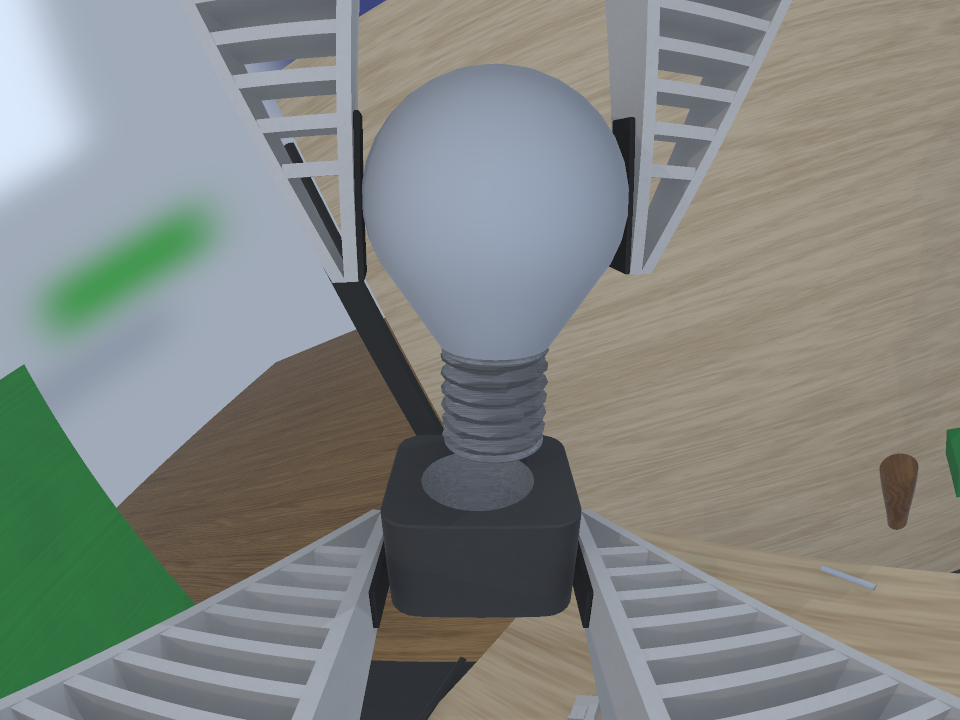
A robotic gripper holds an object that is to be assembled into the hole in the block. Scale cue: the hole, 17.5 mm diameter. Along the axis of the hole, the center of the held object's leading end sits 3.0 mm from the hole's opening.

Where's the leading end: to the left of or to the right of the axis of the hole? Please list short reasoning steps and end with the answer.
Leading end at x=493, y=439, hole at x=477, y=478
Gap along the axis ≈ 3.0 mm
Pushed straight in, it lands at x=493, y=455
Its miss has a component of 15.5 px to the right
Scale that way ≈ 6.2 px/mm
Offset = 15.5 / 6.2 = 2.5 mm
Answer: right
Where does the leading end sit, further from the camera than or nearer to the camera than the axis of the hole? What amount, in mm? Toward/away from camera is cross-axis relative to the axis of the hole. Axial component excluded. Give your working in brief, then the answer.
Leading end at x=493, y=439, hole at x=477, y=478
Gap along the axis ≈ 3.0 mm
Pushed straight in, it lands at x=493, y=455
Its miss has a component of 23.3 px further from the camera
Scale that way ≈ 3.16 px/mm
Offset = 23.3 / 3.16 = 7.4 mm
Answer: further, 7.4 mm
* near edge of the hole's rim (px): x=476, y=511
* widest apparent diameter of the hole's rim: 112 px
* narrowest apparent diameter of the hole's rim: 59 px
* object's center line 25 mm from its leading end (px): x=494, y=290
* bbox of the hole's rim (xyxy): [421, 451, 533, 510]
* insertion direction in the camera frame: [0.00, 0.95, 0.33]
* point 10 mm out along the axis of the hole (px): x=477, y=421
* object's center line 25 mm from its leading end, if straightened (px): x=494, y=290
